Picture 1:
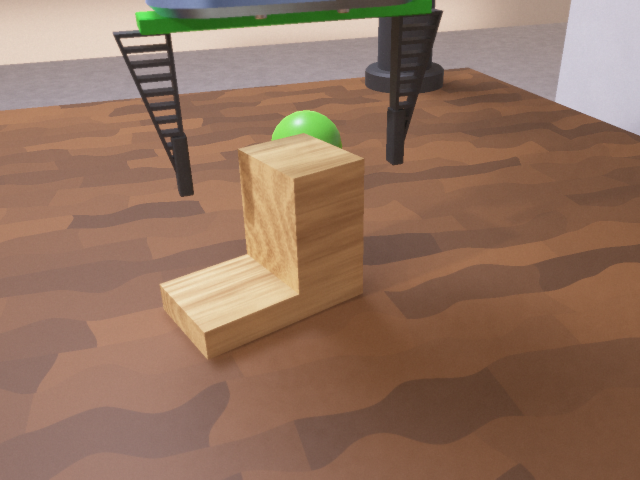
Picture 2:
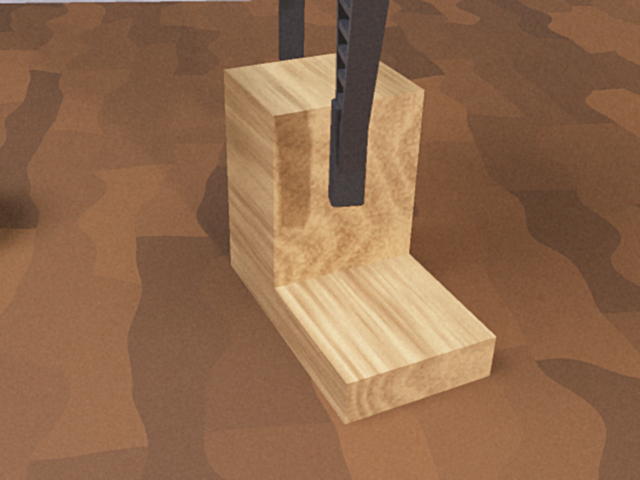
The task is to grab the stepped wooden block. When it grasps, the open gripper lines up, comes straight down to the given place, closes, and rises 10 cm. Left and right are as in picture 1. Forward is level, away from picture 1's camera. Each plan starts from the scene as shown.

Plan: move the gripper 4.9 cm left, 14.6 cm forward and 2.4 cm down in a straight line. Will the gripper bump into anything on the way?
Yes.

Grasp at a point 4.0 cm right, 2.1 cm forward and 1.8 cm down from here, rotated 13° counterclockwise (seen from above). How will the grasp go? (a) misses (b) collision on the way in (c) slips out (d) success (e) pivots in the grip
b

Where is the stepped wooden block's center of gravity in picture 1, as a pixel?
(287, 238)

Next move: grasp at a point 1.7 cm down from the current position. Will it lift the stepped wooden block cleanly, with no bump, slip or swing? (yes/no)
yes

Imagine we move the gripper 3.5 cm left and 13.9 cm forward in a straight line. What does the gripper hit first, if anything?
Nothing

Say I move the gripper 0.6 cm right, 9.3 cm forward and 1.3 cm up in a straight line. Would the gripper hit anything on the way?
No.

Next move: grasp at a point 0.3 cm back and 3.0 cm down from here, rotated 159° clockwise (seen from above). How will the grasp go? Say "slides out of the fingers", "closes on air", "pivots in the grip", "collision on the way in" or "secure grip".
secure grip

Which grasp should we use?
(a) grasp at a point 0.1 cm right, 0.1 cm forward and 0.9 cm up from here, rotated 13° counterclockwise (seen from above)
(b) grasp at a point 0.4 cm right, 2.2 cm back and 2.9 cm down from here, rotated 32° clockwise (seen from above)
(a)

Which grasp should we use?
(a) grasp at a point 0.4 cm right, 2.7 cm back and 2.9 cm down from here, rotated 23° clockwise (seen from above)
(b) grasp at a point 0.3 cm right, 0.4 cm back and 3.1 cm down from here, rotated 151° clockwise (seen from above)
(b)

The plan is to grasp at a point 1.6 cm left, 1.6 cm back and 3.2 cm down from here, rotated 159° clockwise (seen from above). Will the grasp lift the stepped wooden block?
Yes

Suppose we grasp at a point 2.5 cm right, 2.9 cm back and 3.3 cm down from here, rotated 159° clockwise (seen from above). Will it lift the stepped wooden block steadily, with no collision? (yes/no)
no

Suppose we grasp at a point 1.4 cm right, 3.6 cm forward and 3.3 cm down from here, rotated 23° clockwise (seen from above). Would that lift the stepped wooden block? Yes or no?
No

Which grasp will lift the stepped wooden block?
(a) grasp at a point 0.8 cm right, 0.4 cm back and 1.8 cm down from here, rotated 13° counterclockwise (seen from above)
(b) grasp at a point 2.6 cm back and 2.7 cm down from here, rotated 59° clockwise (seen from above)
(a)
